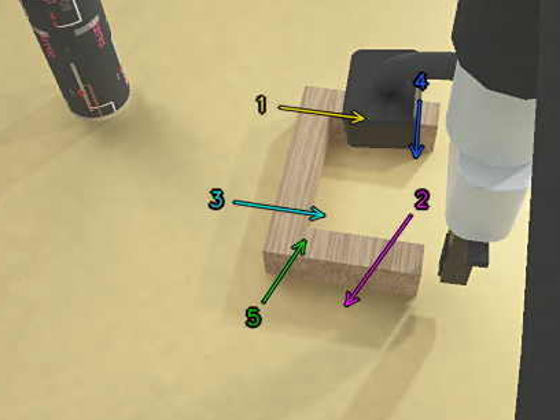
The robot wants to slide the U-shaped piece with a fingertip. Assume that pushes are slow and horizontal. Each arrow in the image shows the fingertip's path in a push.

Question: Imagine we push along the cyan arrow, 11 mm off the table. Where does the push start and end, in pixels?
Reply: From (234, 202) to (322, 215)

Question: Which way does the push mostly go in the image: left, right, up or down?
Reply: right

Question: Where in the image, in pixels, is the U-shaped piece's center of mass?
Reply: (338, 181)

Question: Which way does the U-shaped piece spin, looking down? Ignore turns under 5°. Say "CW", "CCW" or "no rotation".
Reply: CCW
